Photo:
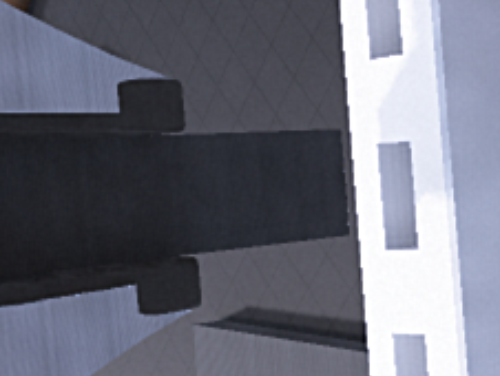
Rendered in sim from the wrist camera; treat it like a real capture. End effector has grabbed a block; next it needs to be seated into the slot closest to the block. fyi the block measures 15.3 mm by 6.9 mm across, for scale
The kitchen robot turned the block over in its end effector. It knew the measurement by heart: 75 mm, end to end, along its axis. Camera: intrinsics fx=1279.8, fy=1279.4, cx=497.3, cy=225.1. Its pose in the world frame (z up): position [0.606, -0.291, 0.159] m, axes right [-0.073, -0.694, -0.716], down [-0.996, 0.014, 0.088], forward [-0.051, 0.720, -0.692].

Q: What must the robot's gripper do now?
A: Swing the block's back end 6° away from the camera, pivoting on its tip. Move the block 3 mm down in the image and 2 mm towards the camera. Then guide it straight in.
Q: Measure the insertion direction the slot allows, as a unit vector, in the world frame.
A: [0.00, 0.00, -1.00]
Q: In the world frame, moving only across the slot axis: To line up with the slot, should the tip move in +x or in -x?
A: -x
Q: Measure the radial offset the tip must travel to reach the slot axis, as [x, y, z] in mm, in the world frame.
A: [-2.7, -2.1, 0.0]
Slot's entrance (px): [397, 196]
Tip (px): [332, 183]
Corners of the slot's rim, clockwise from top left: [376, 143], [410, 139], [419, 250], [385, 250]
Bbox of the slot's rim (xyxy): [376, 139, 419, 250]
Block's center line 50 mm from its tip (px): [12, 208]
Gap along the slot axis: 10 mm
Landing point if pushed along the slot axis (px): [387, 178]
